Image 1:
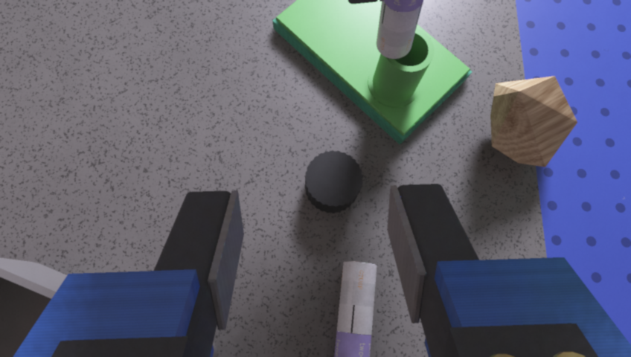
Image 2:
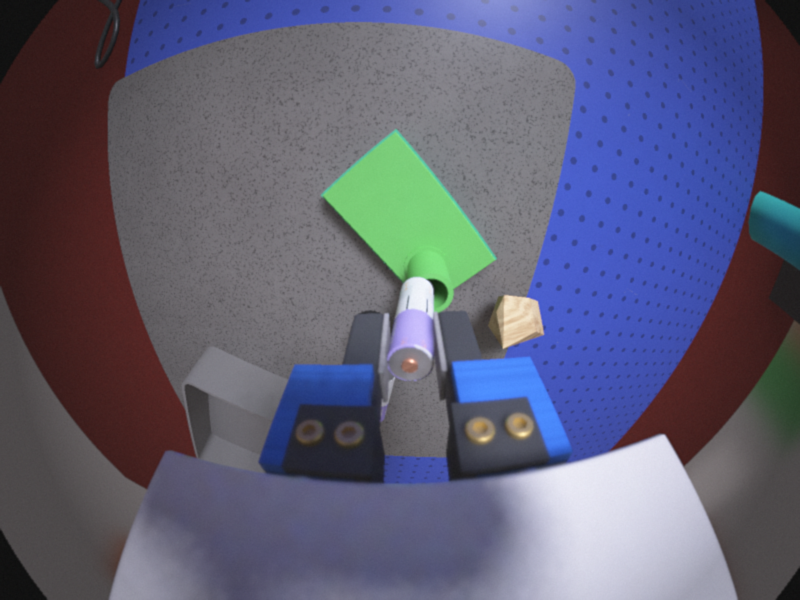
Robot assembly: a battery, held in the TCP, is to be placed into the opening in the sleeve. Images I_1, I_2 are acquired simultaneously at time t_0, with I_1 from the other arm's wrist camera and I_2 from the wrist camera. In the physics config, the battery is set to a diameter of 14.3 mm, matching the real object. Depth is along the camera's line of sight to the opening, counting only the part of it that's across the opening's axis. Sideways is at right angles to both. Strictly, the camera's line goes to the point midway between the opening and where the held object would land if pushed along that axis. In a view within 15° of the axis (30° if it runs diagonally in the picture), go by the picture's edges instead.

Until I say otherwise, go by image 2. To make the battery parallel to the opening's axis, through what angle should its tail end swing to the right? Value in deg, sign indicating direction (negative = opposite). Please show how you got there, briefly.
Tip at [417, 291]
50 mm back along its center line: [409, 364]
If it were straight, that would be at [423, 370]
The difference has a component of 12.1 px to the left
At about 3.34 px/mm, that's 12.1 / 3.34 = 3.6 mm
Its tail end leans asin(3.6 / 50) = 4° that way, so its tip points to the right
So: 4

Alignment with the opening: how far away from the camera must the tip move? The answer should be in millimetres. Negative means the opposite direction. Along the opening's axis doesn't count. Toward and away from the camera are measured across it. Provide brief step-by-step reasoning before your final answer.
Image 2: tip at [417, 291], opening at [430, 294]
Image 1: tip at [393, 44], opening at [408, 48]
Let g be the gap along the axis, d the offset away from image 2's camera, and s the offset to the right in image 2
s ≈ -5.9 mm
In image 2 it looks -2.1 mm out along the axis: 0.49 g + 0.87 d + 0.04 s = -2.1
In image 1 it looks -0.5 mm out along the axis: 0.56 g - 0.66 d + 0.49 s = -0.5
Solving: g = 1.0 mm, d = -2.7 mm
So: 2.7

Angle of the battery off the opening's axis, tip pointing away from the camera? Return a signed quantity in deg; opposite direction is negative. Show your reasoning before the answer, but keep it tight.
If it were straight, the battery would be seen about 28° from end-on
It's seen about 26° from end-on
Its tail end leans 28 - 26 = 2° nearer to the camera, so its tip points further from the camera
So: 2

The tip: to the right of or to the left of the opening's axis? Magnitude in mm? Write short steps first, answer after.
Tip at [417, 291], opening at [430, 294]
Gap along the axis ≈ 1.1 mm
Pushed straight in, it lands at [417, 290]
Its miss has a component of 13.2 px to the left
Scale that way ≈ 2.22 px/mm
Offset = 13.2 / 2.22 = 5.9 mm
So: Left, 5.9 mm
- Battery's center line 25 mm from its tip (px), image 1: [402, 1]
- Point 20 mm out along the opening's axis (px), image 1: [421, 18]
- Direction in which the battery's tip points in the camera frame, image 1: [0.05, 0.30, 0.95]
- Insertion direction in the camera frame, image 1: [-0.03, 0.26, 0.96]
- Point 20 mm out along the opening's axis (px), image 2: [434, 318]
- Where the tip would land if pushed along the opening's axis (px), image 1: [393, 45]
